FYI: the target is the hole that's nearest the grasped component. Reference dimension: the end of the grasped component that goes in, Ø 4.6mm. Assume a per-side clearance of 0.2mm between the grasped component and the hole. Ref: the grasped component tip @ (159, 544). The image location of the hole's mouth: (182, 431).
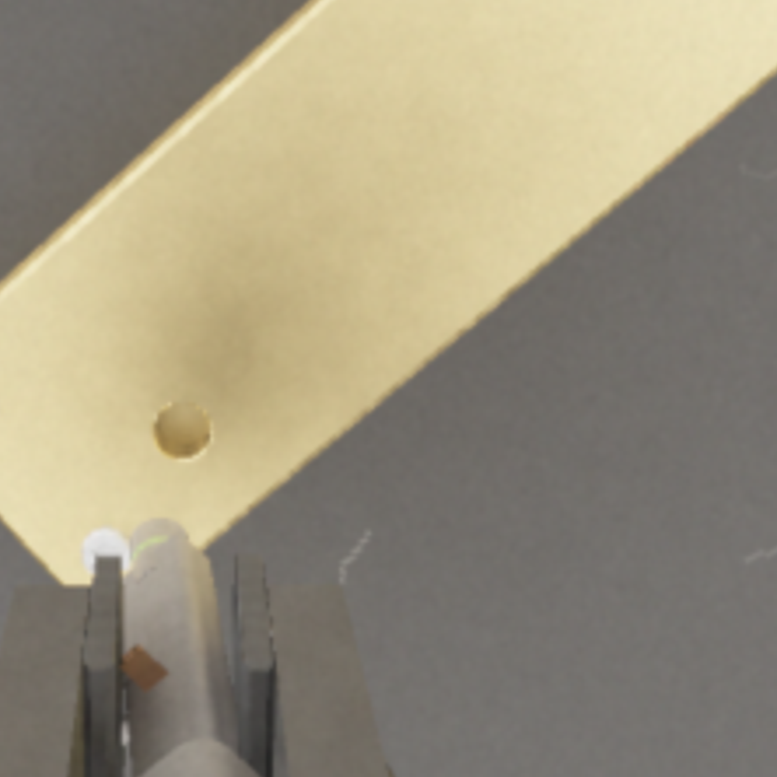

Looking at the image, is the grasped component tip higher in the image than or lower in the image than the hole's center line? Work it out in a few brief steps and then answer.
Tip at (159, 544), hole at (182, 431)
Gap along the axis ≈ 24.0 mm
Pushed straight in, it lands at (177, 465)
Its miss has a component of 34.2 px toward the bottom of the picture
Scale that way ≈ 11.28 px/mm
Offset = 34.2 / 11.28 = 3.0 mm
Final answer: Lower
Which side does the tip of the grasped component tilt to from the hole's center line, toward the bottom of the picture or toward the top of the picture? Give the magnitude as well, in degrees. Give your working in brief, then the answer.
Tip at (159, 544)
30 mm back along its center line: (185, 744)
If it were straight, that would be at (127, 684)
The difference has a component of 61.7 px toward the bottom of the picture
At about 15.22 px/mm, that's 61.7 / 15.22 = 4.1 mm
Its back end leans asin(4.1 / 30) = 8° that way, so its tip points toward the top of the picture
Final answer: Up, 8 deg
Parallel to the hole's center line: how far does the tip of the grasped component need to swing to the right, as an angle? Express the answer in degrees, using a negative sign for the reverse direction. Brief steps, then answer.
Tip at (159, 544)
30 mm back along its center line: (185, 744)
If it were straight, that would be at (127, 684)
The difference has a component of 57.1 px to the right
At about 16.31 px/mm, that's 57.1 / 16.31 = 3.5 mm
Its back end leans asin(3.5 / 30) = 7° that way, so its tip points to the left
Final answer: 7
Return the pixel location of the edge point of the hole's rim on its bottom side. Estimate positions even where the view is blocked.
(182, 459)
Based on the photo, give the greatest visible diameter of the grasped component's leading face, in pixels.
61 px
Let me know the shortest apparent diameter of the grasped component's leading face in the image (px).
55 px
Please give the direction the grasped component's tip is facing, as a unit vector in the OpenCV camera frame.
[-0.06, -0.45, 0.89]
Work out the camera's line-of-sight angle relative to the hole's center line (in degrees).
14 deg
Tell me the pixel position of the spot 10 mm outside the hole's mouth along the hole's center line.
(175, 459)
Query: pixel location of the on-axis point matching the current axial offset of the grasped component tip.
(164, 505)
